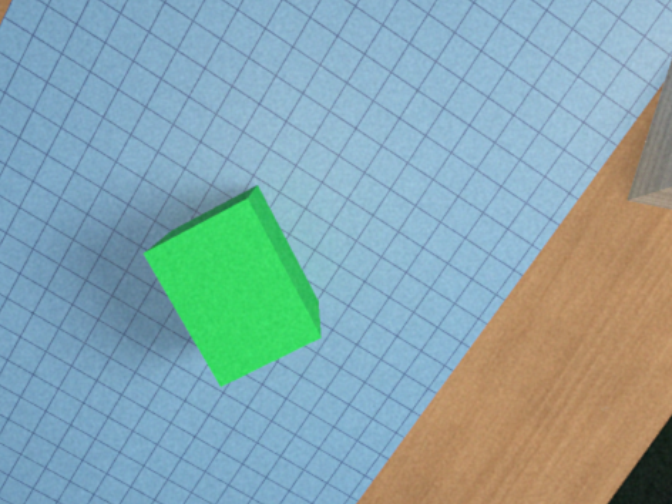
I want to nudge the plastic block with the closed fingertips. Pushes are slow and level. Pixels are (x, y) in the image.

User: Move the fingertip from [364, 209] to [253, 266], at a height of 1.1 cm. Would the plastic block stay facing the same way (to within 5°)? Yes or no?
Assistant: Yes
